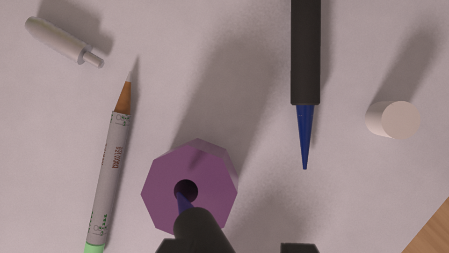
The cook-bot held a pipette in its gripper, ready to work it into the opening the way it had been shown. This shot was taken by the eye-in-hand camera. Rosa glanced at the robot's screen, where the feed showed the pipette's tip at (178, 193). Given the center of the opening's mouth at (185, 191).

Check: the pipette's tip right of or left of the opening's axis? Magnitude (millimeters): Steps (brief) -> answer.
Tip at (178, 193), opening at (185, 191)
Gap along the axis ≈ 6.3 mm
Pushed straight in, it lands at (181, 190)
Its miss has a component of 4.9 px left
Scale that way ≈ 2.2 px/mm
Offset = 4.9 / 2.2 = 2.2 mm
So: left, 2.2 mm
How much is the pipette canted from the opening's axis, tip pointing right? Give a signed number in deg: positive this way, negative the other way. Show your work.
Tip at (178, 193)
30 mm back along its center line: (192, 222)
If it were straight, that would be at (164, 213)
The difference has a component of 26.7 px right
At about 2.77 px/mm, that's 26.7 / 2.77 = 9.6 mm
Its tail end leans asin(9.6 / 30) = 19° that way, so its tip points left
So: -19
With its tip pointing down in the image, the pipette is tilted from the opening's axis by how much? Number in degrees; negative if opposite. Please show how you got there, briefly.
Tip at (178, 193)
30 mm back along its center line: (192, 222)
If it were straight, that would be at (164, 213)
The difference has a component of 10.1 px down in the image
At about 2.75 px/mm, that's 10.1 / 2.75 = 3.7 mm
Its tail end leans asin(3.7 / 30) = 7° that way, so its tip points up in the image
So: -7
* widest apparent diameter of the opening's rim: 25 px
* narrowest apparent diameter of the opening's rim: 24 px
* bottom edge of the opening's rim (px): (186, 203)
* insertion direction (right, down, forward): [0.05, -0.06, 1.00]
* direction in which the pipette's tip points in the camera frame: [-0.27, -0.18, 0.95]
